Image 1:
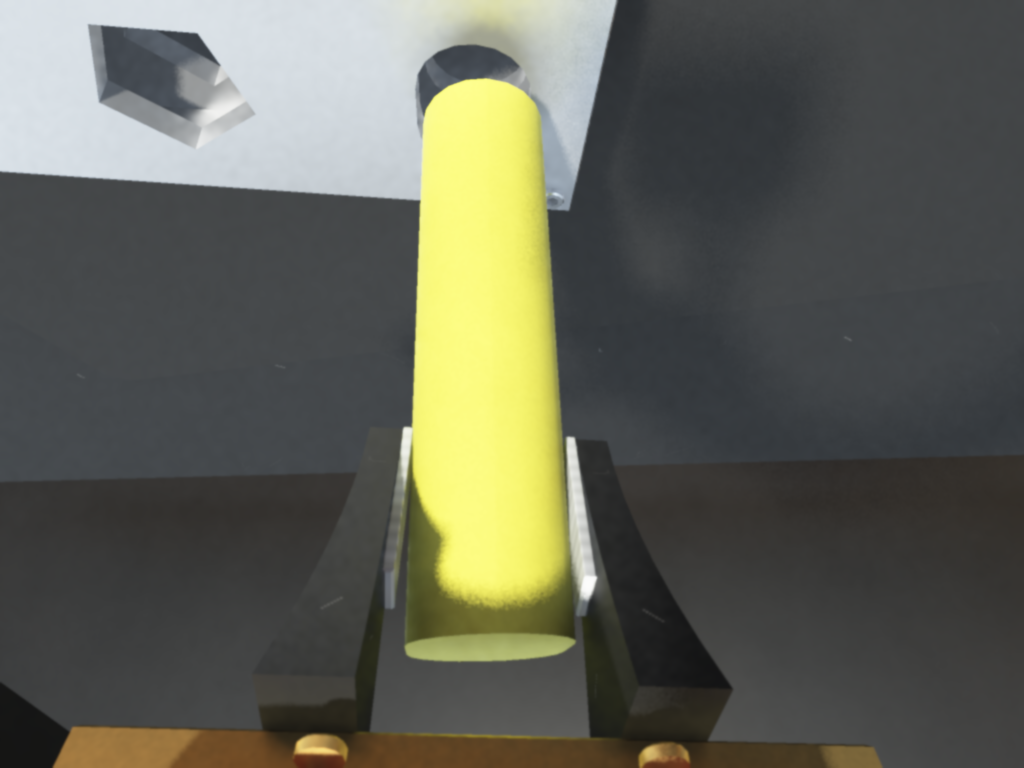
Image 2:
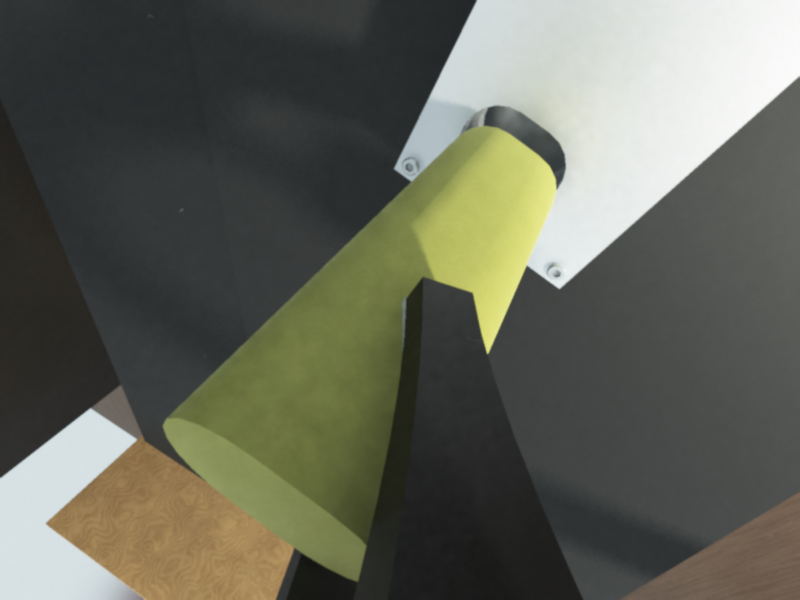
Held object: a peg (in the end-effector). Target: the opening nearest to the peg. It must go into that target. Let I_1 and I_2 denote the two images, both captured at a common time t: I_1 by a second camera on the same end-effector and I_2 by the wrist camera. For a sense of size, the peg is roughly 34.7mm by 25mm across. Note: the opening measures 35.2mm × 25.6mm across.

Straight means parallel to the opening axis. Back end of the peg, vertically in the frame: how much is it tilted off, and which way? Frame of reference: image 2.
3.0°, down
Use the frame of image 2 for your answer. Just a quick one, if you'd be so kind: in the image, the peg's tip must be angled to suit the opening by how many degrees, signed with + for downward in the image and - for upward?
+3.0°
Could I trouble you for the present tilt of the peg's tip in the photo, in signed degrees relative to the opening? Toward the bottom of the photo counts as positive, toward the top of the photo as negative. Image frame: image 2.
-3.0°
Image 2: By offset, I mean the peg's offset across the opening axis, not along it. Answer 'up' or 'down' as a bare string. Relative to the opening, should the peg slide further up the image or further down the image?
up
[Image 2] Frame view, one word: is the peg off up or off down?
down
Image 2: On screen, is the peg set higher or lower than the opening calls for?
lower
